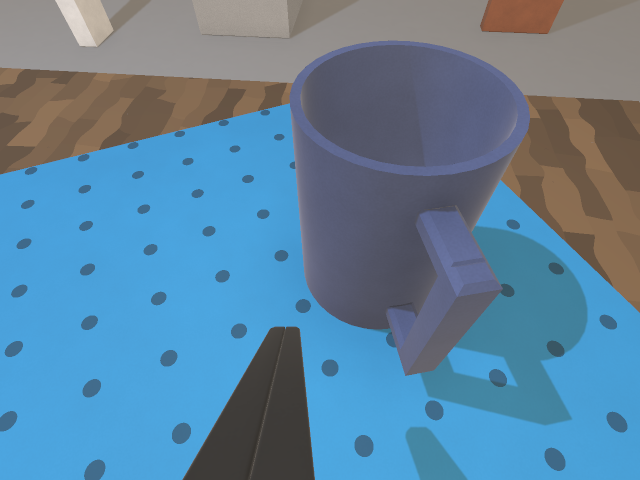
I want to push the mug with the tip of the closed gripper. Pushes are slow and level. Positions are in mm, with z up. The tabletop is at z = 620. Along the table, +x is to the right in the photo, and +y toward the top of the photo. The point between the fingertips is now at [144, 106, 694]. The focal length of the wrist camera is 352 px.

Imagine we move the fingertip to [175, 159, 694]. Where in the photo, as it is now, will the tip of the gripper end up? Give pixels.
[381, 191]

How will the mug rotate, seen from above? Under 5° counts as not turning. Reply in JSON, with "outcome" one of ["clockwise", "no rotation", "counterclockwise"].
{"outcome": "no rotation"}

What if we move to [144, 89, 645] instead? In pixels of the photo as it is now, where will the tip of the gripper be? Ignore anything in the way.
[294, 432]

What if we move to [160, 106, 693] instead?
[345, 335]
